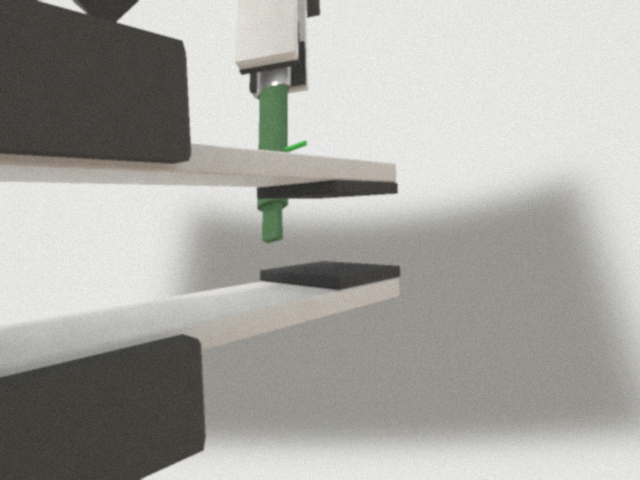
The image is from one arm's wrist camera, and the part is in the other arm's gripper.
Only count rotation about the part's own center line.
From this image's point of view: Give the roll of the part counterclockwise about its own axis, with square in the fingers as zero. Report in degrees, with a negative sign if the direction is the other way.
+20
